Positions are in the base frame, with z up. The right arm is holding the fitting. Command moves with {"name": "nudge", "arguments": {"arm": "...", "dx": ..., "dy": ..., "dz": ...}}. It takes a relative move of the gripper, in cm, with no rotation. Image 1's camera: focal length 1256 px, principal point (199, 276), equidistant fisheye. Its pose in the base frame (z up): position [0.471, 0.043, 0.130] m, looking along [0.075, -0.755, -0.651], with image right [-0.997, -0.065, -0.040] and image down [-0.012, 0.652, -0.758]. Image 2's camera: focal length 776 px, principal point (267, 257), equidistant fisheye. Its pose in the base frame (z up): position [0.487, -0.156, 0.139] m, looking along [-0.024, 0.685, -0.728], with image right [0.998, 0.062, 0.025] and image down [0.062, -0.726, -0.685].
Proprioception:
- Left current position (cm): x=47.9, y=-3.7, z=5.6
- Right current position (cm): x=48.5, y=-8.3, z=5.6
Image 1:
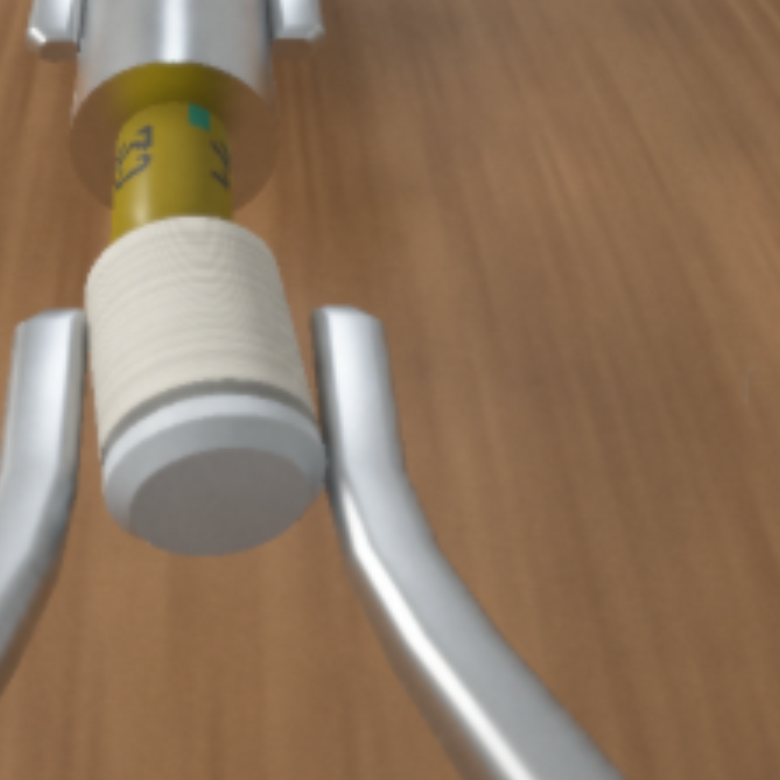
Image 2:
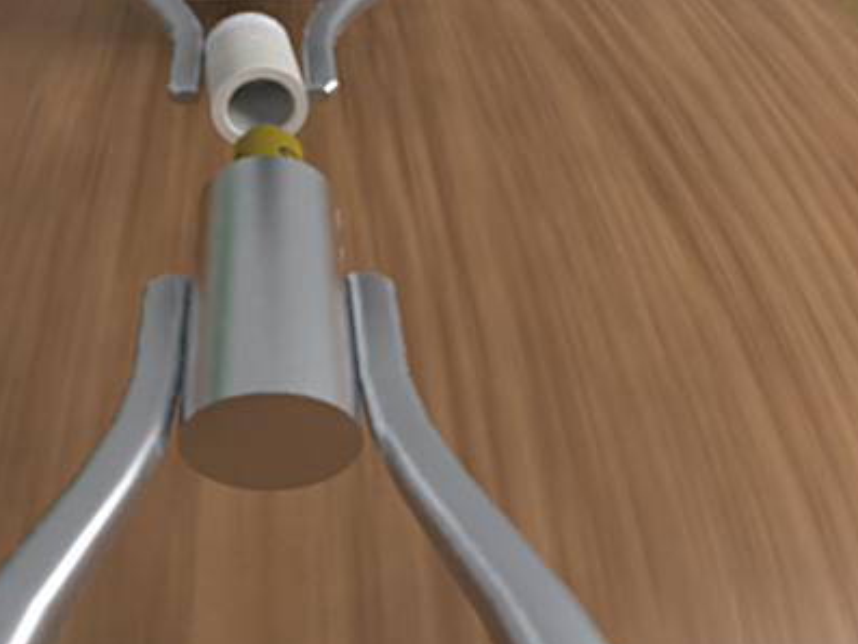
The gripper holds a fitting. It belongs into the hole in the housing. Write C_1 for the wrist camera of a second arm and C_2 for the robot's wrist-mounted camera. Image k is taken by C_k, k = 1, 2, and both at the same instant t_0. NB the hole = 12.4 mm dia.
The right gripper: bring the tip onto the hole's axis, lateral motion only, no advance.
{"name": "nudge", "arguments": {"arm": "right", "dx": 0.0, "dy": 0.0, "dz": 0.3}}

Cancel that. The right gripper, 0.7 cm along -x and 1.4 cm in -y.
{"name": "nudge", "arguments": {"arm": "right", "dx": -0.7, "dy": -1.4, "dz": 0.0}}
